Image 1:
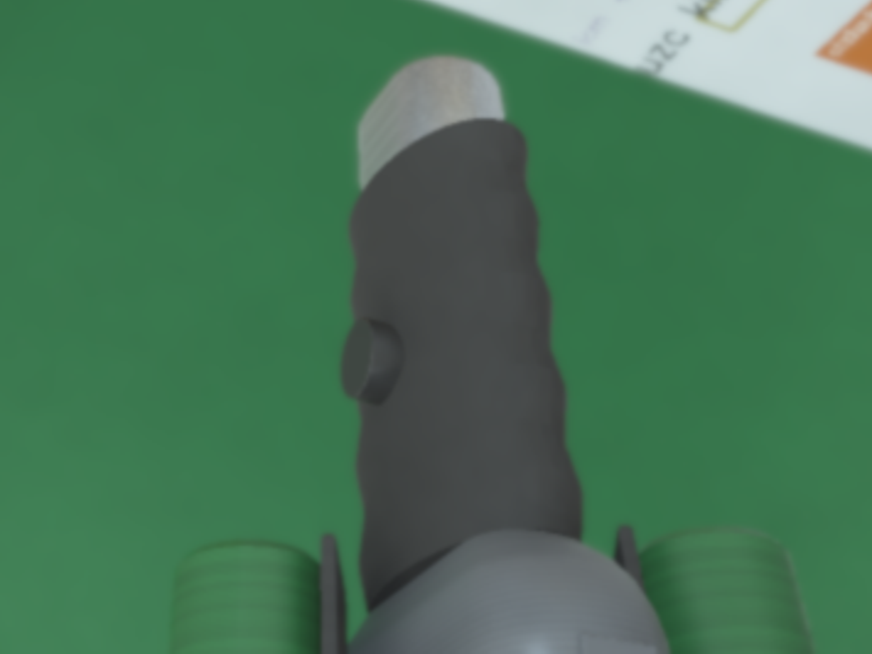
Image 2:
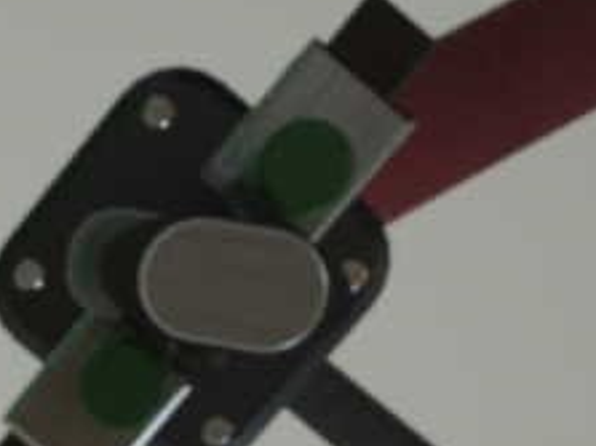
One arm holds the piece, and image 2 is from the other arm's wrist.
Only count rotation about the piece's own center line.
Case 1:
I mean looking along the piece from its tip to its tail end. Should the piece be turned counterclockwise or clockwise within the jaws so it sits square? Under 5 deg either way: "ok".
Clockwise

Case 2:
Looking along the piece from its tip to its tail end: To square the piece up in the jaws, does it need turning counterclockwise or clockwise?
Clockwise
